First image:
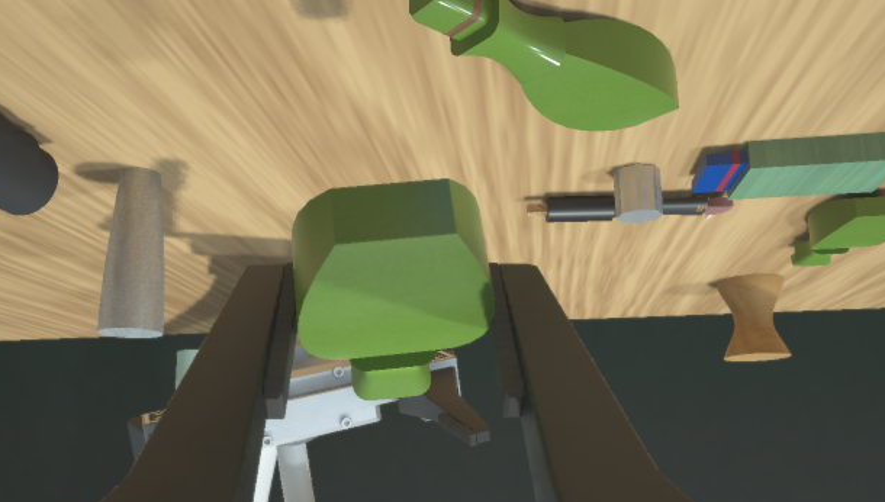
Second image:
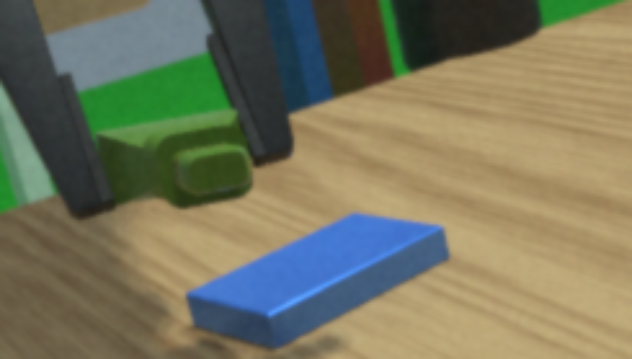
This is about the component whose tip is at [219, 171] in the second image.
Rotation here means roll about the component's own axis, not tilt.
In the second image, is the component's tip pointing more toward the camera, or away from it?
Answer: Toward
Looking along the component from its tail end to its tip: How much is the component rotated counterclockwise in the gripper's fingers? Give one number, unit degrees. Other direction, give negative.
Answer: 6
